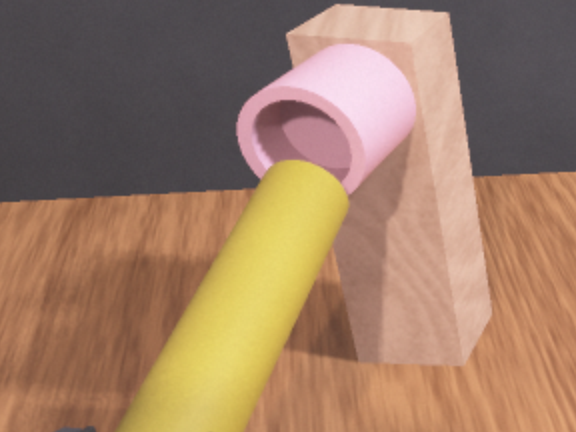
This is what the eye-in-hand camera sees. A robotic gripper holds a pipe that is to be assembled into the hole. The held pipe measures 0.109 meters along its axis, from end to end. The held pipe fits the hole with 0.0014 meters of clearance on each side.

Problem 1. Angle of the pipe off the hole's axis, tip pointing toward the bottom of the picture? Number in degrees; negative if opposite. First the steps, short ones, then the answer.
Tip at [306, 194]
50 mm back along its center line: [225, 348]
If it were straight, that would be at [200, 292]
The difference has a component of 63.8 px toward the bottom of the picture
At about 5.61 px/mm, that's 63.8 / 5.61 = 11.4 mm
Its rear end leans asin(11.4 / 50) = 13° that way, so its tip points toward the top of the picture
Answer: -13

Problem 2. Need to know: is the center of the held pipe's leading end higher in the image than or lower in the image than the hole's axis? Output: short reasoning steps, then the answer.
Tip at [306, 194], hole at [302, 146]
Gap along the axis ≈ 2.8 mm
Pushed straight in, it lands at [311, 189]
Its miss has a component of 45.0 px toward the bottom of the picture
Scale that way ≈ 5.0 px/mm
Offset = 45.0 / 5.0 = 9.0 mm
Answer: lower
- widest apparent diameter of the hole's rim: 109 px
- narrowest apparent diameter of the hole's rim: 81 px
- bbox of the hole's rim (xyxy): [251, 99, 351, 191]
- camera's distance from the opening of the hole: 28.0 cm
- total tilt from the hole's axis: 13°
